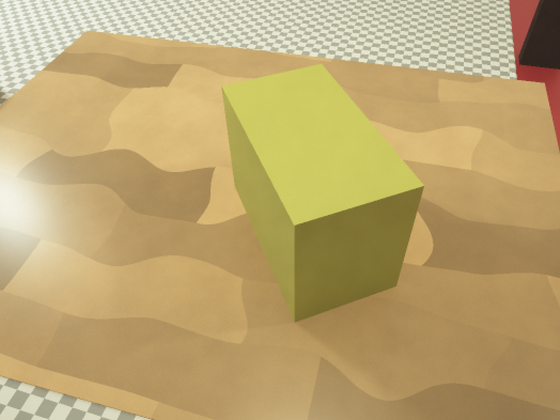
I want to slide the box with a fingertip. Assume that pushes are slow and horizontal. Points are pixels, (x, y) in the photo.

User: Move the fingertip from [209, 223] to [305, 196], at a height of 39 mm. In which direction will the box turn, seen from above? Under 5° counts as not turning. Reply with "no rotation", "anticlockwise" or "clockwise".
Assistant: no rotation
